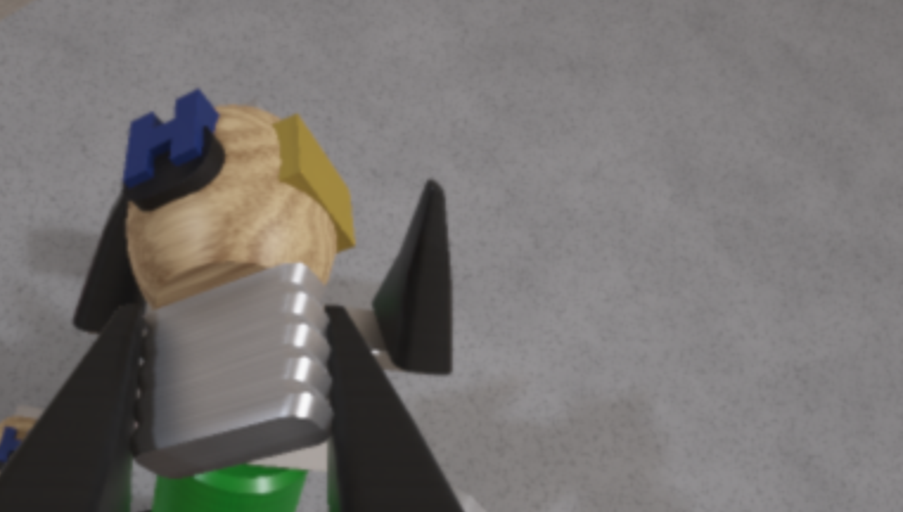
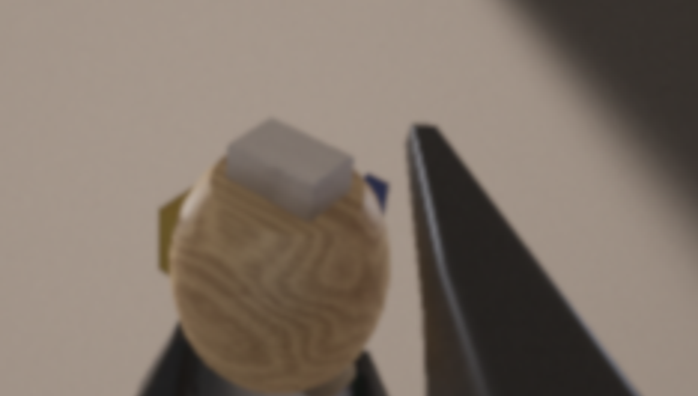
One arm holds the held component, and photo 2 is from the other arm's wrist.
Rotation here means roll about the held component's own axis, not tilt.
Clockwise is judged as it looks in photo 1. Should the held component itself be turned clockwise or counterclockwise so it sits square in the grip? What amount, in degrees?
Clockwise, 29°

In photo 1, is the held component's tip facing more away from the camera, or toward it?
Away

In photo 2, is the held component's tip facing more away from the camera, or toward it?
Toward

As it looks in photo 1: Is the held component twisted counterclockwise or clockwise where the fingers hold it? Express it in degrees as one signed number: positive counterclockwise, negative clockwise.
+29
